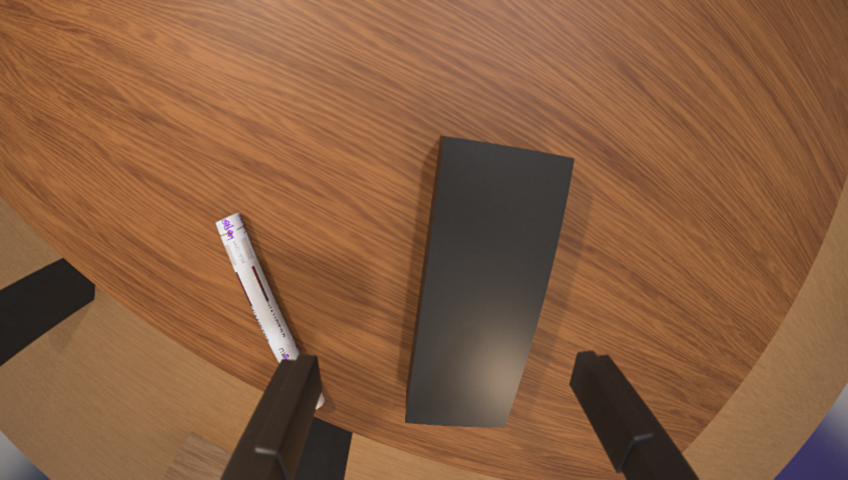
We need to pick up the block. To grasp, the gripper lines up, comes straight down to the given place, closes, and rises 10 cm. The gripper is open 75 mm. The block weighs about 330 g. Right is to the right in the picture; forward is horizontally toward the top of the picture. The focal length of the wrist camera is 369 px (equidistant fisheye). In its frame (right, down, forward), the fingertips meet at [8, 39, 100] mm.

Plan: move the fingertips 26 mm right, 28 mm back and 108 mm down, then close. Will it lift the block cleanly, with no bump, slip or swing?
Yes
